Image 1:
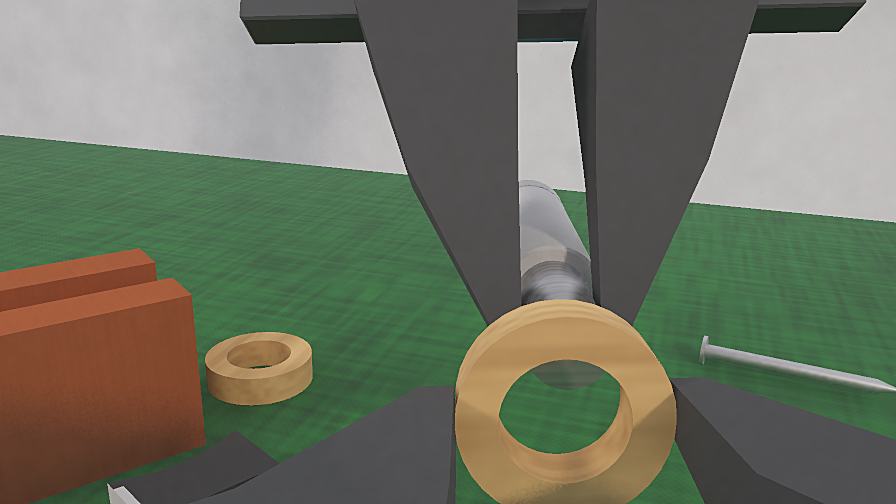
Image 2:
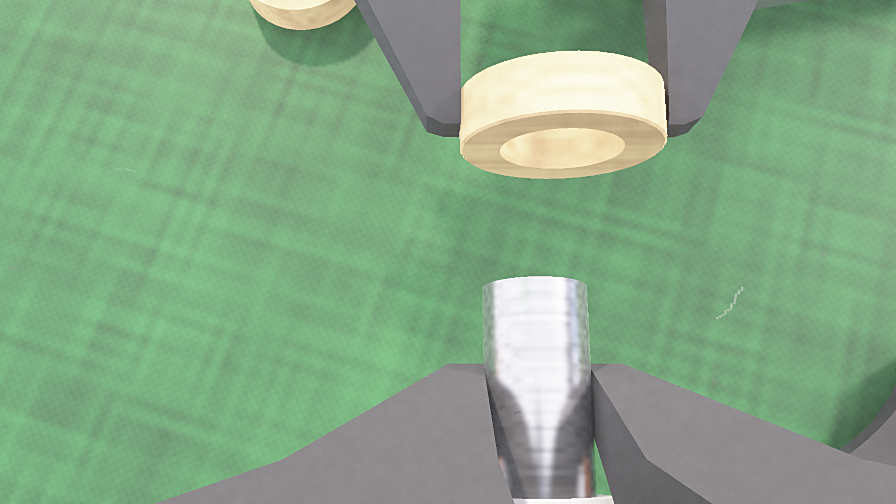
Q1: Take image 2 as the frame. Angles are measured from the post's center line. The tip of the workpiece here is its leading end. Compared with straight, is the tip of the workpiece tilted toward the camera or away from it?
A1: The tip is tilted 4° away from the camera.
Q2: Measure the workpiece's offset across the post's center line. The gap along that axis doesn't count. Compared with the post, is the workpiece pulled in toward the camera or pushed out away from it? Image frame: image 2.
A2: Pulled in
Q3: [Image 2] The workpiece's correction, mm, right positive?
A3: -4 mm
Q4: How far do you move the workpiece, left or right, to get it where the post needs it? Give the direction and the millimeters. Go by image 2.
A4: 4 mm left
